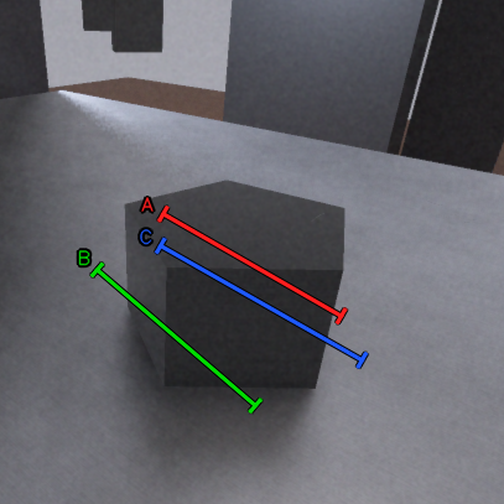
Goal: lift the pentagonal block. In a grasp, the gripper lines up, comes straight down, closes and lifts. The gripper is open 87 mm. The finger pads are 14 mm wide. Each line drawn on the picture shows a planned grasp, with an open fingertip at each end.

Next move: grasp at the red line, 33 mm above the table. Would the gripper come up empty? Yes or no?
No
